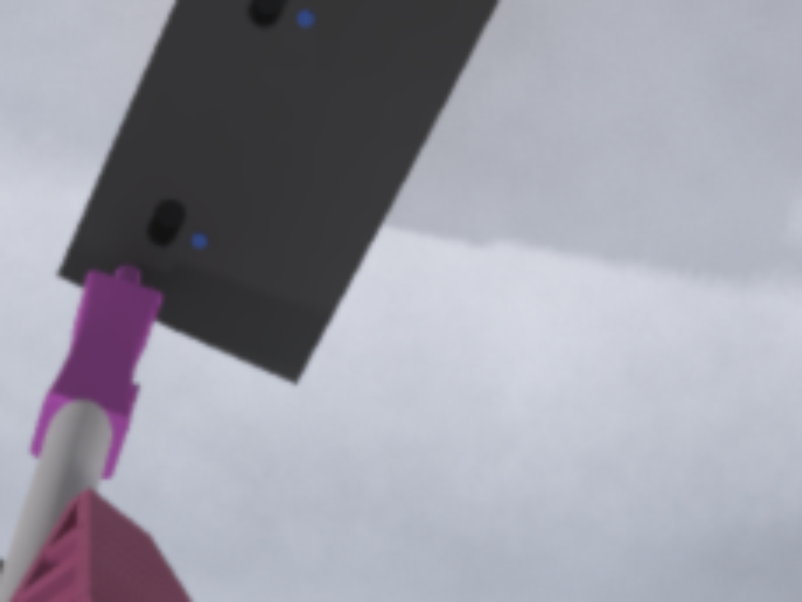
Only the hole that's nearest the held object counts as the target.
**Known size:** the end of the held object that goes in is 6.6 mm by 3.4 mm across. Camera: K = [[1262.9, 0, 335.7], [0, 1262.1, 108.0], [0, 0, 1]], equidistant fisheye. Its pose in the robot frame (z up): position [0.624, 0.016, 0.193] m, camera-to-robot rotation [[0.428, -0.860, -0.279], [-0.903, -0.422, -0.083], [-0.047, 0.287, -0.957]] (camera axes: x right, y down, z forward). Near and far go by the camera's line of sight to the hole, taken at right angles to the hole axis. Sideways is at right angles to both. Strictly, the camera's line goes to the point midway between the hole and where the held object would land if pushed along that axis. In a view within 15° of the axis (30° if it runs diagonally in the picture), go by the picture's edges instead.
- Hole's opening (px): [165, 224]
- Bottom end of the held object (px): [125, 283]
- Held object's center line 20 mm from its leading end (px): [100, 367]
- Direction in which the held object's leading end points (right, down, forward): [0.02, -0.41, 0.91]
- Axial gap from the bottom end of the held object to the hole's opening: 0.5 mm
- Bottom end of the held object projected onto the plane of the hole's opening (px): [126, 282]
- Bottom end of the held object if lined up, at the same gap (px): [165, 225]

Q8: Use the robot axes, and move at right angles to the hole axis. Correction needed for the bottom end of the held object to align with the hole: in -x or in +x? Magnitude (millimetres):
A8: 10.6 mm +x

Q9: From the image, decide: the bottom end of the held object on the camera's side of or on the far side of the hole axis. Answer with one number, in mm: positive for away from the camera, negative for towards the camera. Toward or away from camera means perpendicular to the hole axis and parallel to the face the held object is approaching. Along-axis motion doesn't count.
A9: 10.6

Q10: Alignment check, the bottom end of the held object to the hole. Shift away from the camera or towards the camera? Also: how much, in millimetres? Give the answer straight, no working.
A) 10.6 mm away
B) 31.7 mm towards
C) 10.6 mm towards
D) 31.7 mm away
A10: C

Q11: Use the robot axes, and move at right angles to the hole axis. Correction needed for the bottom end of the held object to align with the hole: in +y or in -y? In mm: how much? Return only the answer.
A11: 1.6 mm -y

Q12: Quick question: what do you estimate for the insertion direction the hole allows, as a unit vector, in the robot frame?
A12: [0.00, 0.00, -1.00]

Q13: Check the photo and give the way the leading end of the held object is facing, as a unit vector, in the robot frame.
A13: [0.10, 0.08, -0.99]

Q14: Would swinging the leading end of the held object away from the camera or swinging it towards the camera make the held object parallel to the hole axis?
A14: Away

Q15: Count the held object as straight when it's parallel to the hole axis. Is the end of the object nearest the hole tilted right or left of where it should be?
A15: left

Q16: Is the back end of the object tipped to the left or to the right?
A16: right

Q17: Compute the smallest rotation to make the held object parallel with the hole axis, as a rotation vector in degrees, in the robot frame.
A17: [-5, 6, 0]

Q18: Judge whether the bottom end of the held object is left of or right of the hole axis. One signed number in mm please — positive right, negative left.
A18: -1.5
